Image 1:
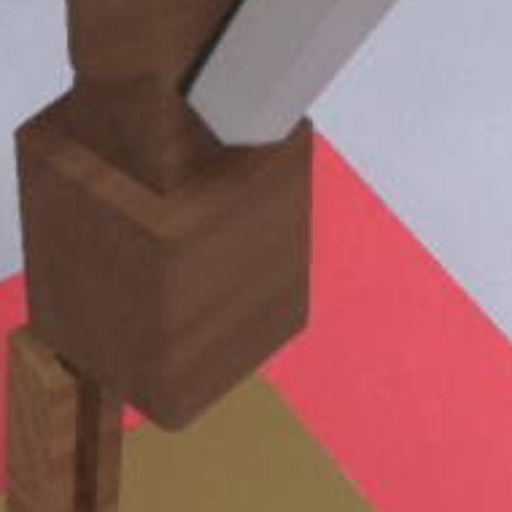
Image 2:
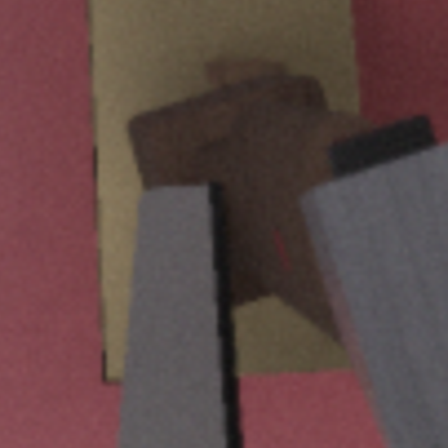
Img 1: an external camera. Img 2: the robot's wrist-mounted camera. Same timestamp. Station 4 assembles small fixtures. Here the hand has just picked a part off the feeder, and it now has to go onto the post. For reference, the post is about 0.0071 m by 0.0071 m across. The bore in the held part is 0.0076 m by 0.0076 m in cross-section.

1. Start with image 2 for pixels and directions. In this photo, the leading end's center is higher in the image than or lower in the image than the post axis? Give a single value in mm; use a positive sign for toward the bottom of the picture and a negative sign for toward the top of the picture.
7.4
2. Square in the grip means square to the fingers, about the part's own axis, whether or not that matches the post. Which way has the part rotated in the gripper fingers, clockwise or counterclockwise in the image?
Counterclockwise
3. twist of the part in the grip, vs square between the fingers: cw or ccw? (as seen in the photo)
ccw
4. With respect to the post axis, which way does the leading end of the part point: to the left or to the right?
left
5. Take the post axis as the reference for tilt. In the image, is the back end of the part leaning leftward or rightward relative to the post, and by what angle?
Rightward, 6°
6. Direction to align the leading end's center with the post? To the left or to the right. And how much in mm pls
right, 3.3 mm
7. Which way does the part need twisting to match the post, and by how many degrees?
Clockwise, 13°
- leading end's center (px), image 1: [167, 326]
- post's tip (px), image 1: [66, 340]
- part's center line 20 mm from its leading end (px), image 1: [163, 148]
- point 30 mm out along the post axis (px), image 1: [73, 93]
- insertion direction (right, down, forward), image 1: [0.04, 0.69, 0.72]
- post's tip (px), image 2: [254, 99]
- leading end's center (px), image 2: [223, 176]
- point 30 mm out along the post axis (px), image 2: [274, 109]
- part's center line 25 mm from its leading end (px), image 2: [265, 195]
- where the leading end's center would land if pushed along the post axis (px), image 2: [223, 175]
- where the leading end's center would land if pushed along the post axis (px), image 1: [167, 335]
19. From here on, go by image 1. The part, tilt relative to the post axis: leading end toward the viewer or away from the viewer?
toward
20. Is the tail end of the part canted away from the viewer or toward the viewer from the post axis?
away
